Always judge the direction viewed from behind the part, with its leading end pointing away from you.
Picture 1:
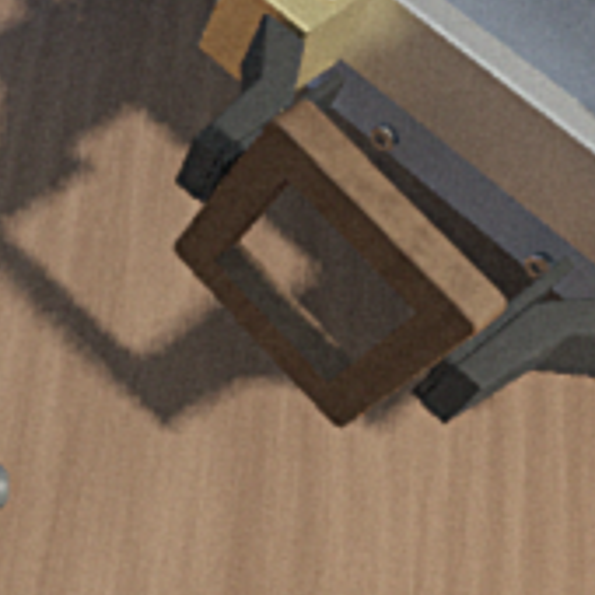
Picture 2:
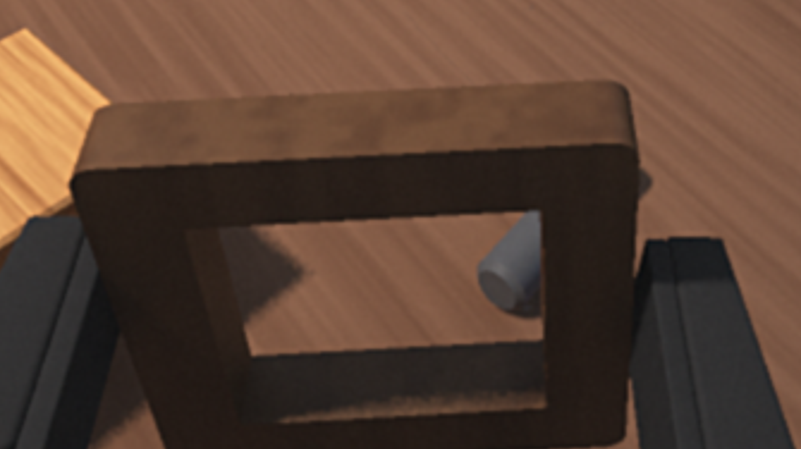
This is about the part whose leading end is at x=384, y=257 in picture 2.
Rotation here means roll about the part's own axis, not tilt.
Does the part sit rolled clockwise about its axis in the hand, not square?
No
